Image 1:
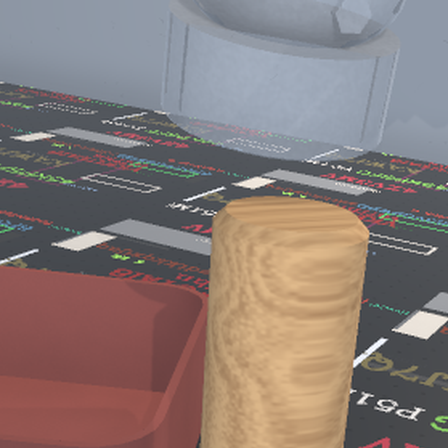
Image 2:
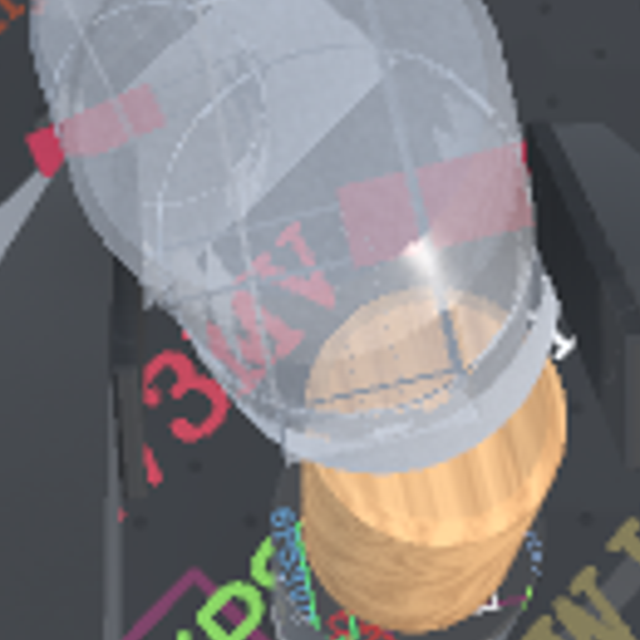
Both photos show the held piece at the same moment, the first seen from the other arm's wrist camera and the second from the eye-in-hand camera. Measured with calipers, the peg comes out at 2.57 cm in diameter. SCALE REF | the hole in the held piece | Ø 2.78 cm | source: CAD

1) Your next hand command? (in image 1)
Tilt the held piece's tail end 4° to the left and 9° away from the viewer, pivoting on its leading end. Move the held piece 0.43 cm to the right and 0.78 cm away from the viewer. Then push it straight on.
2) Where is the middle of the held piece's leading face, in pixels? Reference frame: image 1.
[272, 118]
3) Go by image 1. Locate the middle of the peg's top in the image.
[292, 213]
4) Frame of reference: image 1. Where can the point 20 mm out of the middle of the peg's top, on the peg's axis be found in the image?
[303, 86]
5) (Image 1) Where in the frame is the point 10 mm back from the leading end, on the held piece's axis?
[282, 50]
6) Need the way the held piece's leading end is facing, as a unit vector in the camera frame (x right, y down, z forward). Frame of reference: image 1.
[-0.17, 0.82, 0.55]
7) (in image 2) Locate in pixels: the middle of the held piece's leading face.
[379, 296]
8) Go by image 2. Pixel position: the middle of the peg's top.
[436, 408]
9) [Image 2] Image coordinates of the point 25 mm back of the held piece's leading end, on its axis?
[337, 213]
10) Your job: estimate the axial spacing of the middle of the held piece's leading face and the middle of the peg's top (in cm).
1.60
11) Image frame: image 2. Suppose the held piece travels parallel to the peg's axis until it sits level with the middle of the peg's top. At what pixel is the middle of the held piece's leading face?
[372, 343]
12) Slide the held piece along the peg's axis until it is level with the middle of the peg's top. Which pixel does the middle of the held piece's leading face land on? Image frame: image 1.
[264, 223]
